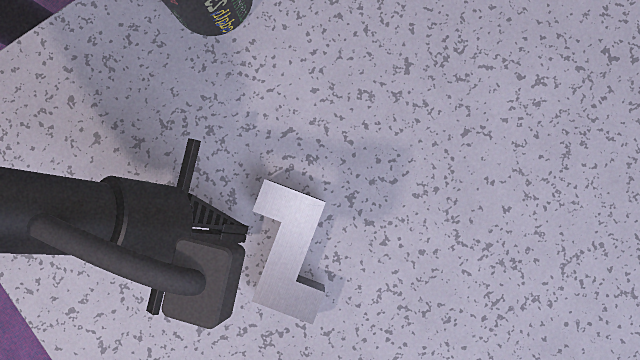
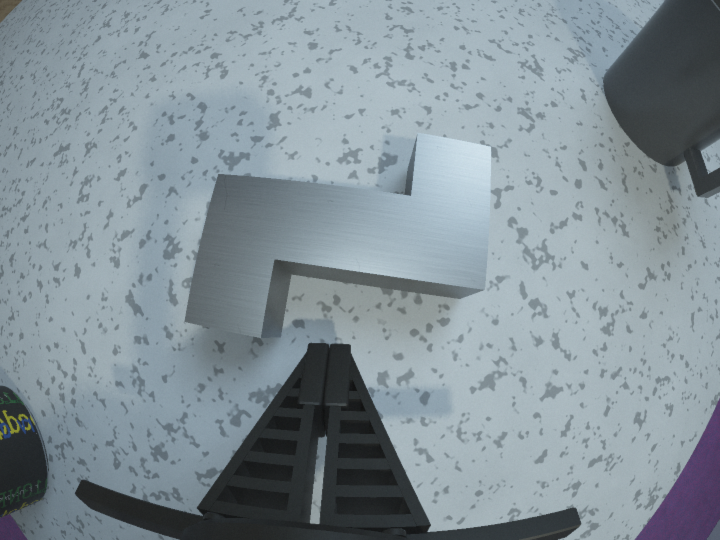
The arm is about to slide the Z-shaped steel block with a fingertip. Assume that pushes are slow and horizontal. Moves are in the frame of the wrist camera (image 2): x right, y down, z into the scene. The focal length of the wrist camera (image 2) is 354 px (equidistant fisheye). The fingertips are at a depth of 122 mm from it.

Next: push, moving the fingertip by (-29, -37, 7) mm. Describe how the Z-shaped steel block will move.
It slides, and turns clockwise by about 25° (seen from above).

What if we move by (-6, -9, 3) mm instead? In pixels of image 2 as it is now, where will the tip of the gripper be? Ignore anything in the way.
(315, 335)

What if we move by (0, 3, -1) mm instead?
(330, 369)
